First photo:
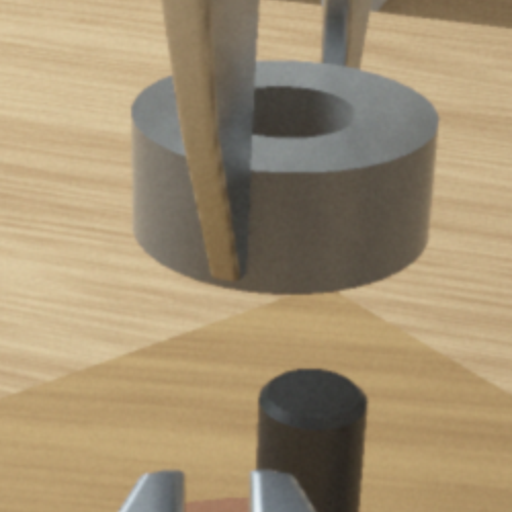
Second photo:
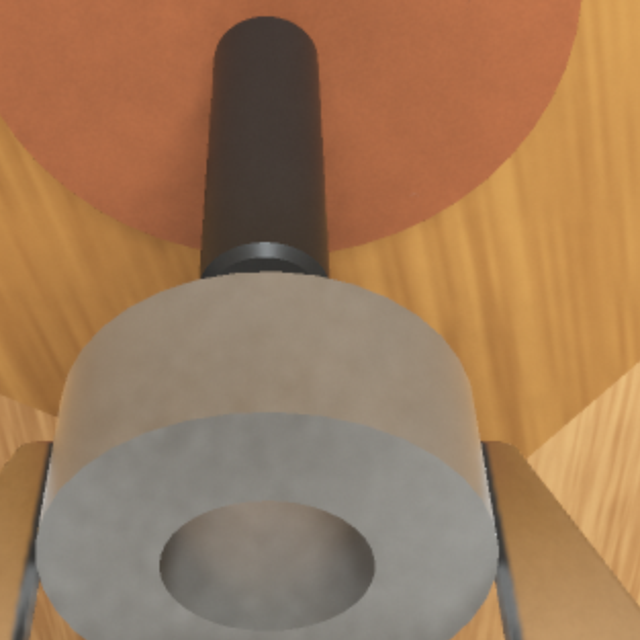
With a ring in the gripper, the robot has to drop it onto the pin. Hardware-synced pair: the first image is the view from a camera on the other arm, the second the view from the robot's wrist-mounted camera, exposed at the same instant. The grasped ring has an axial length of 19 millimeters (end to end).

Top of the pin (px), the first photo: (313, 392)
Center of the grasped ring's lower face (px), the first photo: (280, 225)
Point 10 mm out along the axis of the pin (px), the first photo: (317, 337)
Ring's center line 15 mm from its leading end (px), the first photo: (283, 134)
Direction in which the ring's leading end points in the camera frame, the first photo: [-0.02, 0.90, 0.44]
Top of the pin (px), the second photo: (264, 300)
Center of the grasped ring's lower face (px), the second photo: (267, 425)
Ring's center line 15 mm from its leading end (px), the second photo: (267, 538)
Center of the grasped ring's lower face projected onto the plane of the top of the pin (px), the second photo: (268, 259)
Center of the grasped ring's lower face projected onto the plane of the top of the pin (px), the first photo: (272, 381)
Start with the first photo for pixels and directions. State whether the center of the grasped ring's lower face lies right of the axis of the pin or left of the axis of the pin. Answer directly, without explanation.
Left
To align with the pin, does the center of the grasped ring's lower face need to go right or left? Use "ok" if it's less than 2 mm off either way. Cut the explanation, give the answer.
Right
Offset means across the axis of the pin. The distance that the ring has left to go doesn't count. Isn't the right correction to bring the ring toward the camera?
Yes
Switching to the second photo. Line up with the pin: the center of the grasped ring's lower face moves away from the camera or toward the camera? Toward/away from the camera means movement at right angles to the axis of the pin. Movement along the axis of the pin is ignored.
Away
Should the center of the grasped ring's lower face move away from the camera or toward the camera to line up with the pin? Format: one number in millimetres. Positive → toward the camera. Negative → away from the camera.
-7
